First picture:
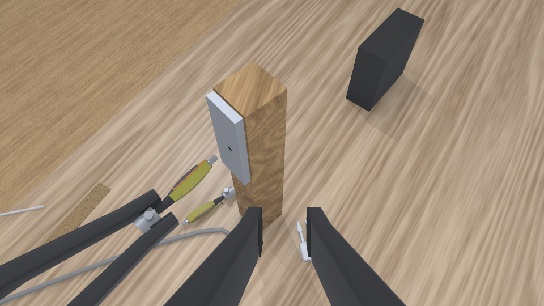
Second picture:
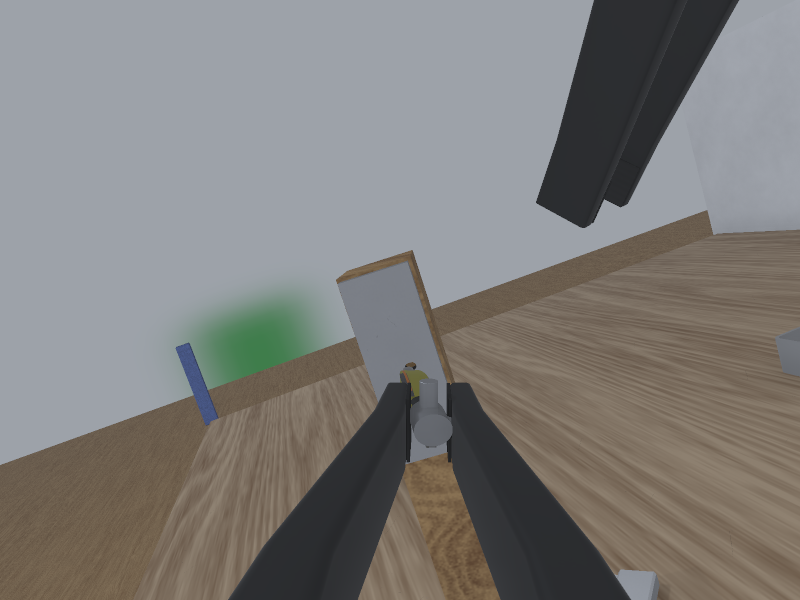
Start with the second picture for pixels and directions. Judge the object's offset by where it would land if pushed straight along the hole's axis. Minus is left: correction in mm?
1 mm
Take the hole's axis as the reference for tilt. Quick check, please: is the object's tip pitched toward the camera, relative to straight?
No
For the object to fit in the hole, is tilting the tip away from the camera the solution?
No
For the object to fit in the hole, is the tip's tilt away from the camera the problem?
Yes
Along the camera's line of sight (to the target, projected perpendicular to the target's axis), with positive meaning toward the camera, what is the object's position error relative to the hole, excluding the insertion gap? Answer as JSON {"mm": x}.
{"mm": 2}
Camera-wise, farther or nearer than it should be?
Nearer
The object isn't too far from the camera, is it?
No, it isn't.
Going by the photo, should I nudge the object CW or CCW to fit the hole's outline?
Nudge it 17° CCW.
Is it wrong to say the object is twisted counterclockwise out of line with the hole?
Yes
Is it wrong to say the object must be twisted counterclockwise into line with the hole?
No
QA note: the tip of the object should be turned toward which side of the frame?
Right
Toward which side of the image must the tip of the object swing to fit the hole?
Right
